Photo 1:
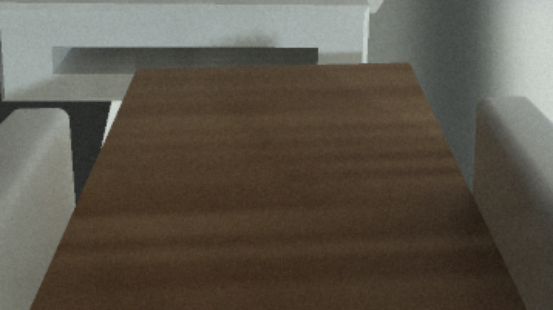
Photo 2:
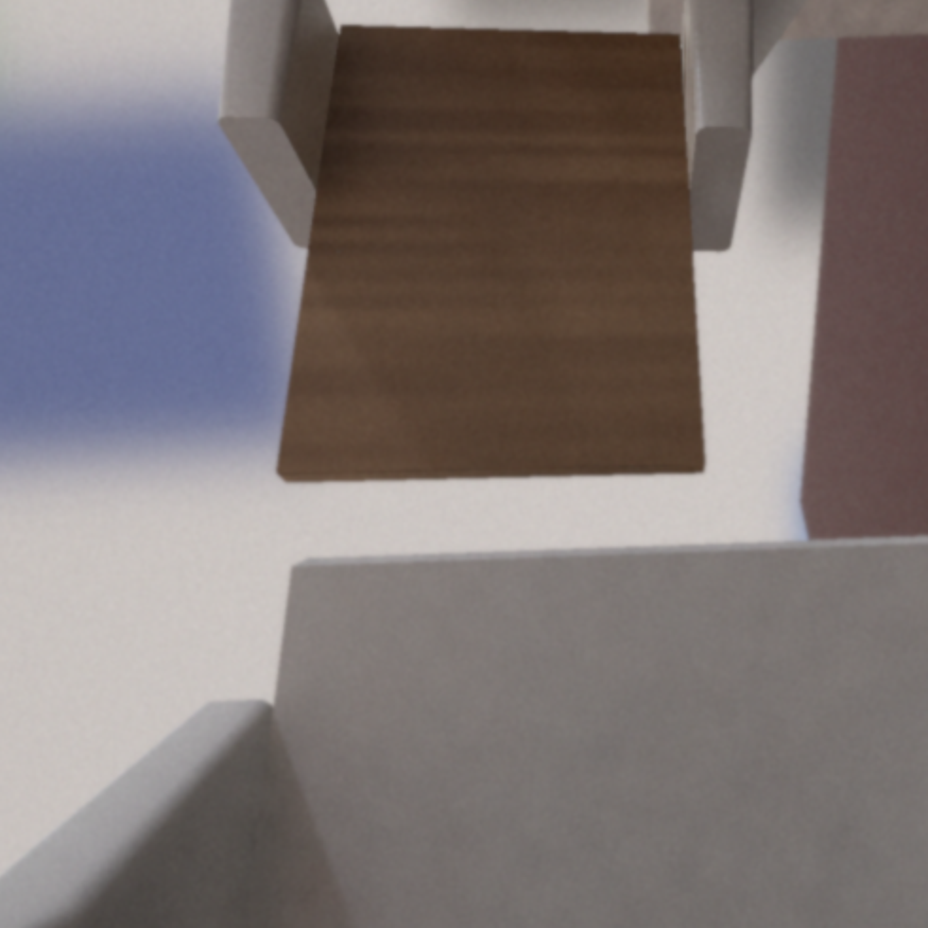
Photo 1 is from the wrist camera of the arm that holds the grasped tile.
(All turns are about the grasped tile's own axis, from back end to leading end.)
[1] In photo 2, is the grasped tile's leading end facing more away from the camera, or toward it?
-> Toward
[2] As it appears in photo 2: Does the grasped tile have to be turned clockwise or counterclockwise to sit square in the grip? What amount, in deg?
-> 0 deg
